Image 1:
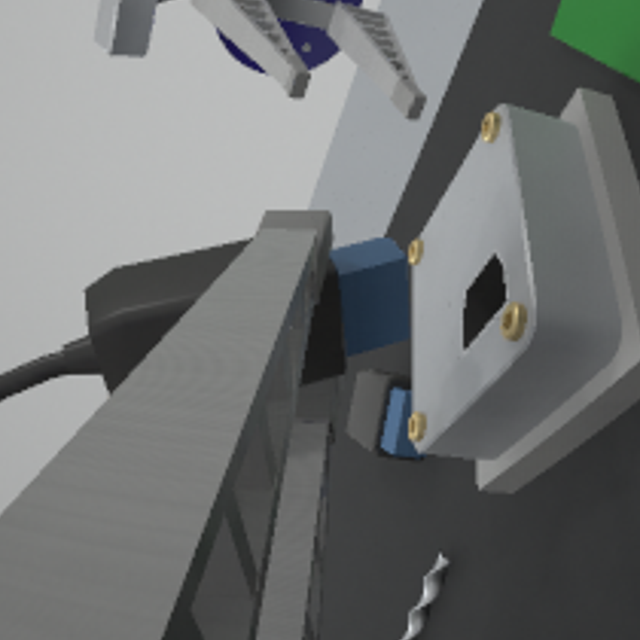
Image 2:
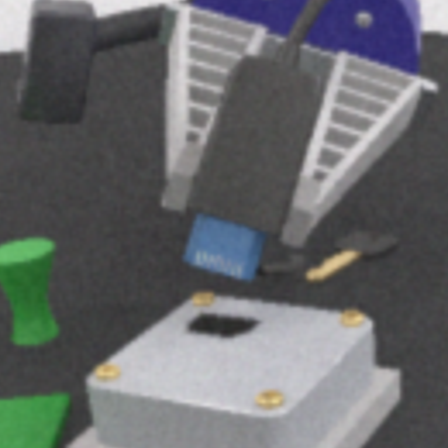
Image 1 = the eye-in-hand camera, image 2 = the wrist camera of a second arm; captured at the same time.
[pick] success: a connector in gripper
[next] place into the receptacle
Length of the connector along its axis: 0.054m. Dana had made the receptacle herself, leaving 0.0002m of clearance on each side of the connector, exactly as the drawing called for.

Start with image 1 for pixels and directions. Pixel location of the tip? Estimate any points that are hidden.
(395, 281)

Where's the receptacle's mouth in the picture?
(482, 299)

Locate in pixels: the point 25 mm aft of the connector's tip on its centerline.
(263, 316)

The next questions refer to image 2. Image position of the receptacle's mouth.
(220, 325)

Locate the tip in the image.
(218, 269)

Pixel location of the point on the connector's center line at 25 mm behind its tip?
(247, 176)

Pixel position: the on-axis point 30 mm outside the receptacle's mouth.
(210, 217)

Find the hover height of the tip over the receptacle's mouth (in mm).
16.5 mm

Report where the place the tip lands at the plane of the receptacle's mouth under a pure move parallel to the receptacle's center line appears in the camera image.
(223, 328)

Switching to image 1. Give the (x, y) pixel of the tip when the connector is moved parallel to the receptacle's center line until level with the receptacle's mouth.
(478, 297)

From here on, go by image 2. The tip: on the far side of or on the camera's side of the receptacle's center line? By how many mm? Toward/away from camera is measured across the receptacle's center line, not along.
Camera's side, 2.3 mm

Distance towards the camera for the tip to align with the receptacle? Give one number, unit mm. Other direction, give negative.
-2.3

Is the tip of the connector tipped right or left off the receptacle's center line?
Left

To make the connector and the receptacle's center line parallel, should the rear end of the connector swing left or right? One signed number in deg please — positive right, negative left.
-22

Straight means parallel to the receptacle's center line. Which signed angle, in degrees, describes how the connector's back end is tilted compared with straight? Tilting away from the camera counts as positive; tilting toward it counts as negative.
+14°

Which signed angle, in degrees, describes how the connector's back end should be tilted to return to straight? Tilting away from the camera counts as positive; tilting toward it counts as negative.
-14°

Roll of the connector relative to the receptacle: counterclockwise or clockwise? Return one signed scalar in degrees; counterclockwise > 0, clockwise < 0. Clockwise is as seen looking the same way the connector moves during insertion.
24

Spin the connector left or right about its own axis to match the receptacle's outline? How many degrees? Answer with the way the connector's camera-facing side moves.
Left, 24°

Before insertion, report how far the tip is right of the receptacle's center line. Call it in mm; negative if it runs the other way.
0.8
